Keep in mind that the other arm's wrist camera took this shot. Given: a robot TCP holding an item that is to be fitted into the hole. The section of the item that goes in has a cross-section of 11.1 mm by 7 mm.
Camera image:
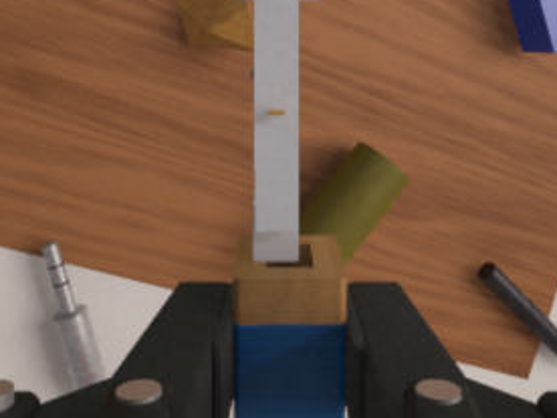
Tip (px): (275, 250)
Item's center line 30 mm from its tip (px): (275, 66)
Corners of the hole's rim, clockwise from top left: (266, 243), (310, 243), (313, 267), (264, 267)
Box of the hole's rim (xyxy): [264, 243, 313, 267]
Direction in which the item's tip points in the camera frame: [0.00, 1.00, 0.08]
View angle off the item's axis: 71°
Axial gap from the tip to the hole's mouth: 0.1 mm
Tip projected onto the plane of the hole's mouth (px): (275, 251)
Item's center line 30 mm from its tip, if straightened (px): (275, 66)
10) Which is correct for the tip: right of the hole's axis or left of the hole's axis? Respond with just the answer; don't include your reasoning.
Left
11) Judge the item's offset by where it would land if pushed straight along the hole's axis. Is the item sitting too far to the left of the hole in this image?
Yes
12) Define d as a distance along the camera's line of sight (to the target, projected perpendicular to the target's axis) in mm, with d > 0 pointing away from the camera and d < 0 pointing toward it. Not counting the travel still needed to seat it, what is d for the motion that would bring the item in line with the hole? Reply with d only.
-1.8
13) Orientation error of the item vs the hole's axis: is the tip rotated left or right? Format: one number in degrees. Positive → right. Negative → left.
0
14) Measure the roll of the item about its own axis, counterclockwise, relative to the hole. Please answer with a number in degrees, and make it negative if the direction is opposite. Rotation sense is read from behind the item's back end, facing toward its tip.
1
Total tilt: 0°
